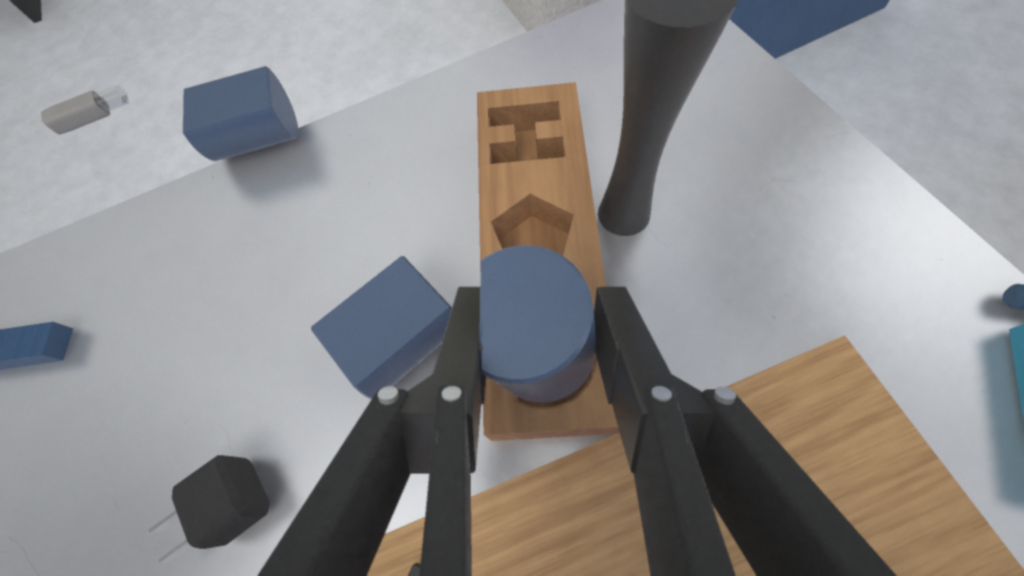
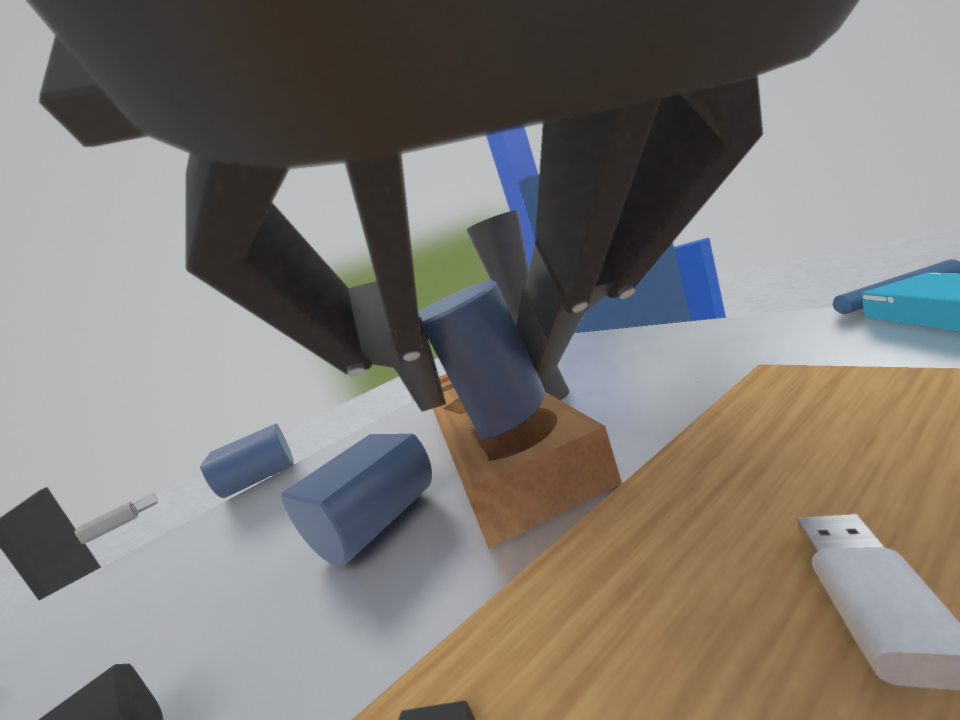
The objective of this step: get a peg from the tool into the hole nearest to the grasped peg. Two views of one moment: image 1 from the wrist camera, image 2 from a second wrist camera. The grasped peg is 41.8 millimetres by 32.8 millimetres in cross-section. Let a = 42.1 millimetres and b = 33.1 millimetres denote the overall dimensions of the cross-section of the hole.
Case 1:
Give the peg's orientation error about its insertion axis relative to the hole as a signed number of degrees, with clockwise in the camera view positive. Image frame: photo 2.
3°
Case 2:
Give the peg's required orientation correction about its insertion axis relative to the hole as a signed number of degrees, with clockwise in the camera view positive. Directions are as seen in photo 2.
-3°
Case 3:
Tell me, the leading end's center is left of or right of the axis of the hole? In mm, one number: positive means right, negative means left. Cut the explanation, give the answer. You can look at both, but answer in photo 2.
0
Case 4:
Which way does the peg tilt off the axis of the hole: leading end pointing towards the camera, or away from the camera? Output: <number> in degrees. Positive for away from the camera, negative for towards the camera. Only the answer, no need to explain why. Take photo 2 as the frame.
5
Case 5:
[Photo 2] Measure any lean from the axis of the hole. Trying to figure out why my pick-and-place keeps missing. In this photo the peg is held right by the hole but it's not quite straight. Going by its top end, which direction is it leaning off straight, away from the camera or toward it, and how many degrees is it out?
Toward the camera, 5°
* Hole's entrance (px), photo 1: [542, 354]
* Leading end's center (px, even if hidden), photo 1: [541, 347]
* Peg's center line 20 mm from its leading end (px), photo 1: [534, 335]
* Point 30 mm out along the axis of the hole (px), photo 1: [540, 330]
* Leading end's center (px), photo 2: [498, 411]
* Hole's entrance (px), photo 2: [506, 431]
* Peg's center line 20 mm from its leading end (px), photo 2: [478, 370]
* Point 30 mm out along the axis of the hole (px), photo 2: [482, 366]
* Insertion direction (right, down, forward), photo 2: [0.33, 0.92, 0.21]
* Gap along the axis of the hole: 10 mm
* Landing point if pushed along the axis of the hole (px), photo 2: [506, 431]
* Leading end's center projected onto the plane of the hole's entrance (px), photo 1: [542, 354]
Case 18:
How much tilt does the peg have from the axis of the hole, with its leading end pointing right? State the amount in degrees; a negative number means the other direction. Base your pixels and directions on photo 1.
7
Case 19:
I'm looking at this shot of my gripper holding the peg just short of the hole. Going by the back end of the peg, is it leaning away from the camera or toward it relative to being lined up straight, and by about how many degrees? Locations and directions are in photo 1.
Toward the camera, 4°
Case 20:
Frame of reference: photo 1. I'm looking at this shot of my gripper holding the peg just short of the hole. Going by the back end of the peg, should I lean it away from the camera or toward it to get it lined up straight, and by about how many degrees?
Away from the camera, 4°
